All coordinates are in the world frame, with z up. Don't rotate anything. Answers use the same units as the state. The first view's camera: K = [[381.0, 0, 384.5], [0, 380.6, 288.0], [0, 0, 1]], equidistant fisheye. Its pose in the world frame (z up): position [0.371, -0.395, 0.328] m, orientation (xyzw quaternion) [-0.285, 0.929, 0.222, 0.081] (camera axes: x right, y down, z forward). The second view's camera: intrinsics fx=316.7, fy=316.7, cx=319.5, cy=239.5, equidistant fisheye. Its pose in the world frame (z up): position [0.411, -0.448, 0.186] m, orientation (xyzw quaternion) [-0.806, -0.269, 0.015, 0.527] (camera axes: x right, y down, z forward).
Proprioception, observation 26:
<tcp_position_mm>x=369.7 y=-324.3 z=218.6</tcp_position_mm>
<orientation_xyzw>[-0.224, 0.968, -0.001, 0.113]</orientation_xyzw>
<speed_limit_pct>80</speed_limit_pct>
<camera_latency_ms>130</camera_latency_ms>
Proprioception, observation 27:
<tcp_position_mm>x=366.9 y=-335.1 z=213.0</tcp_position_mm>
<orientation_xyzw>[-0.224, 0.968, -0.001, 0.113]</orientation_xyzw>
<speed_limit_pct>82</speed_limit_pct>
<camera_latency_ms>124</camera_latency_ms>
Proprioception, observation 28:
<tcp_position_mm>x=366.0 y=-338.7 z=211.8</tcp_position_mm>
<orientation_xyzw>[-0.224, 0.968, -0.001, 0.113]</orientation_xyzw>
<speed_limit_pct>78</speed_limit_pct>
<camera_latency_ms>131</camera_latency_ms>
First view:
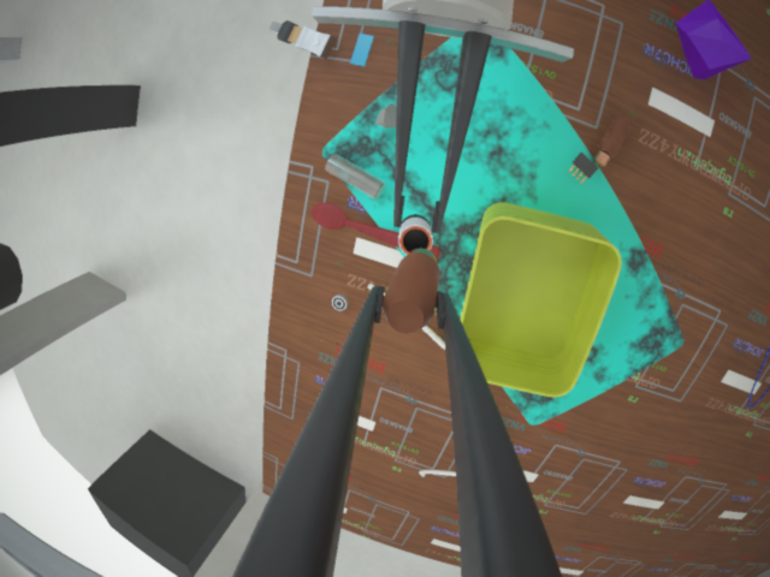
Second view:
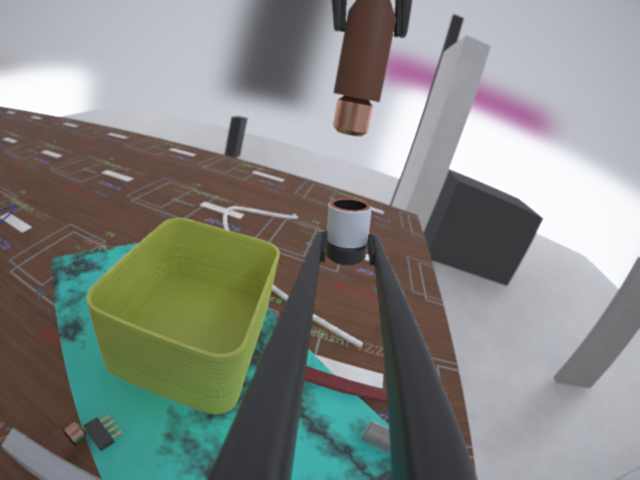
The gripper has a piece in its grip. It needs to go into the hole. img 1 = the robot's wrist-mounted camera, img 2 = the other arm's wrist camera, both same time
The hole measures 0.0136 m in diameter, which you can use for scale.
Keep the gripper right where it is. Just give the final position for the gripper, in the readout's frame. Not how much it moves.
x=366.0 y=-338.7 z=211.8
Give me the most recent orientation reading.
[-0.224, 0.968, -0.001, 0.113]
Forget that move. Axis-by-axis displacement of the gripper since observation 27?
x=-0.9 y=-3.6 z=-1.2
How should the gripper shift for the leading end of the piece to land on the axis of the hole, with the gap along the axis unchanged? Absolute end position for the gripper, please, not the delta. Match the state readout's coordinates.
x=367.8 y=-337.5 z=212.3
